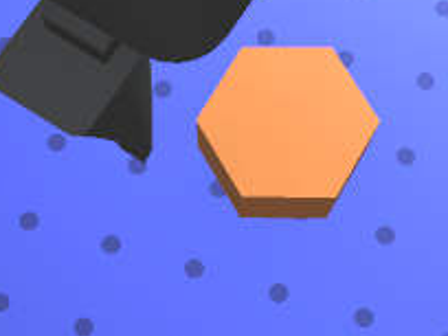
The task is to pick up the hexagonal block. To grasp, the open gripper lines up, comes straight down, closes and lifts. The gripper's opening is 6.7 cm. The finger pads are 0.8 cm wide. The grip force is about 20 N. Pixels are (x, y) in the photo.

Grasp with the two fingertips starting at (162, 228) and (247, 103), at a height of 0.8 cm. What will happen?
A finger hits the hexagonal block on the way in.
